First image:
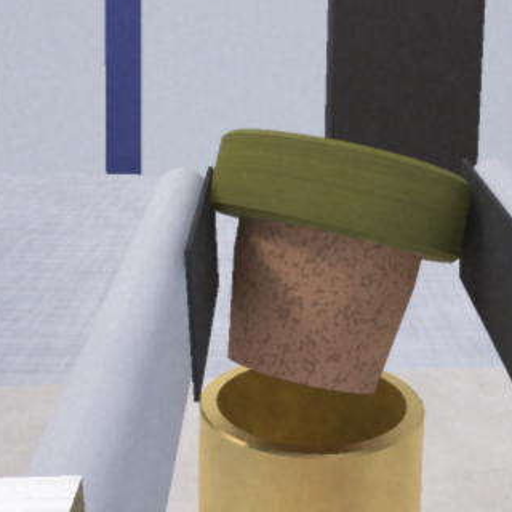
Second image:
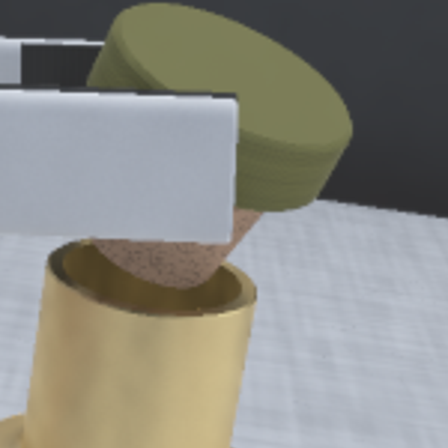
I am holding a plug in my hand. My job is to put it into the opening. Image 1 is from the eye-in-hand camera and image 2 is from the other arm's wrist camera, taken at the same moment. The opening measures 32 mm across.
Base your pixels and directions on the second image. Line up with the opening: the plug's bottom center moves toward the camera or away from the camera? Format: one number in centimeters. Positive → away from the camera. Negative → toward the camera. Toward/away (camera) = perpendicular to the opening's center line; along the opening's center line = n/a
-0.19
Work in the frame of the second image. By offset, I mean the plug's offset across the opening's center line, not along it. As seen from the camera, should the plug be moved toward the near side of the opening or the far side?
near
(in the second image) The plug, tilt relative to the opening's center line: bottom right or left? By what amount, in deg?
16° left
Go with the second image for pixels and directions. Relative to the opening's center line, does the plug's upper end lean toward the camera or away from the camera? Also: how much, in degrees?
12° toward
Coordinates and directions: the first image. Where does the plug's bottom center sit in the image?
(300, 373)
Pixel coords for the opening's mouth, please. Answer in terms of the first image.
(311, 399)
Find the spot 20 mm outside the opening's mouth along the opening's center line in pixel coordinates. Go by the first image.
(314, 284)
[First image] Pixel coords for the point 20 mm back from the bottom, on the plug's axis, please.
(326, 254)
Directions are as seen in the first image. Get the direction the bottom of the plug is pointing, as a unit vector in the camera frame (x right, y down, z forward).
[-0.22, 0.96, -0.15]
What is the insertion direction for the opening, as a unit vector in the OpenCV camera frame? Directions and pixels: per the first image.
[-0.02, 0.99, 0.13]
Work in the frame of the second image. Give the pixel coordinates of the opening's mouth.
(152, 273)
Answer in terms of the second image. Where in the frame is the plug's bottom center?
(148, 241)
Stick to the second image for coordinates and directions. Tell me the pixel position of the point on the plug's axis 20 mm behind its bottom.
(195, 150)
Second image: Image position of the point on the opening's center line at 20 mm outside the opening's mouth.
(169, 166)
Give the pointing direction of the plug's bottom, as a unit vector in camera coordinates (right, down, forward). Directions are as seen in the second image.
[-0.39, 0.80, 0.47]
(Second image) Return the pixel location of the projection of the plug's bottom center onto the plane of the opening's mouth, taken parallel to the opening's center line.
(144, 268)
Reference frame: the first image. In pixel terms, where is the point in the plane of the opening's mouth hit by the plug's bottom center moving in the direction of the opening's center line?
(300, 402)
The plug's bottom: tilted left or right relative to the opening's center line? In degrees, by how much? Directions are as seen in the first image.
11° left
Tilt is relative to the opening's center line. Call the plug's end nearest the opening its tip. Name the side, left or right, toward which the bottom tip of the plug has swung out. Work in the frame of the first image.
left
